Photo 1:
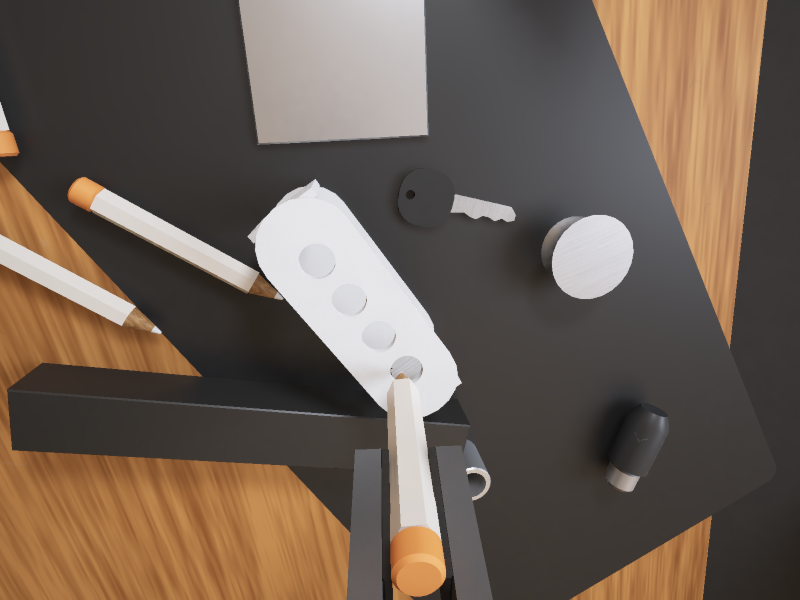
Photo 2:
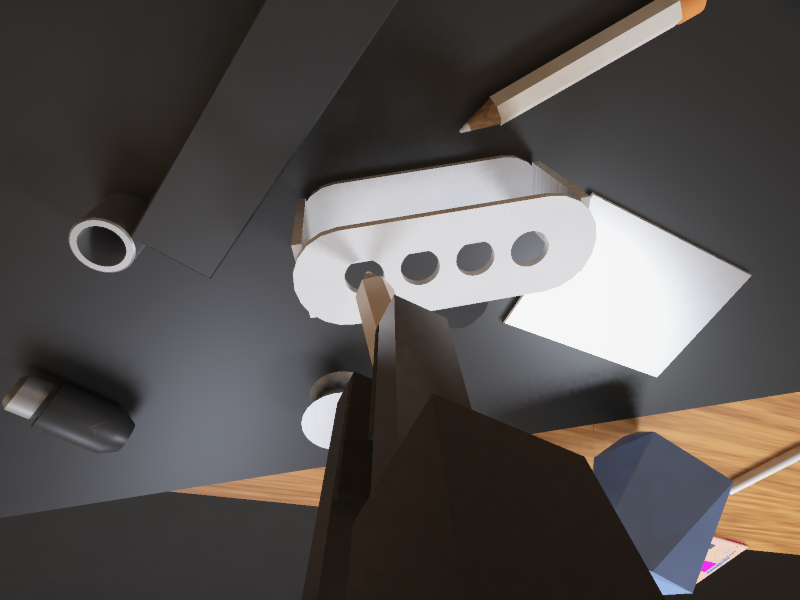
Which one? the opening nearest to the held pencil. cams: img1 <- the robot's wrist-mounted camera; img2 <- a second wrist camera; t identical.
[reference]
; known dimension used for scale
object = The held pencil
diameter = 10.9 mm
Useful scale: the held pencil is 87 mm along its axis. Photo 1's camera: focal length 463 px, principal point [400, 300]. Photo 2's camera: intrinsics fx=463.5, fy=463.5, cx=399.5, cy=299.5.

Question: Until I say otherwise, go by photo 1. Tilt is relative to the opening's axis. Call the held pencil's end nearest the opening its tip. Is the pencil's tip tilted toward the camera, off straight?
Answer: No.

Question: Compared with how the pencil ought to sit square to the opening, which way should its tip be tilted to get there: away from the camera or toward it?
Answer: Toward it

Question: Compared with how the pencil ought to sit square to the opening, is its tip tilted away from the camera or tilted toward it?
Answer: Away from the camera

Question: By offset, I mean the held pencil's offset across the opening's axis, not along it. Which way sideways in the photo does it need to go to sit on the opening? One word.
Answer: right

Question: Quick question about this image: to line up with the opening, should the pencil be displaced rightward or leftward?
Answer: It should be displaced rightward.

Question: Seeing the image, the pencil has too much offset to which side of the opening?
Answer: The left

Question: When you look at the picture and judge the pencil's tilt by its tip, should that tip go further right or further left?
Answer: The tip should go further left.

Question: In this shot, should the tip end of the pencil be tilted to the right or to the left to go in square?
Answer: It should be tilted to the left.
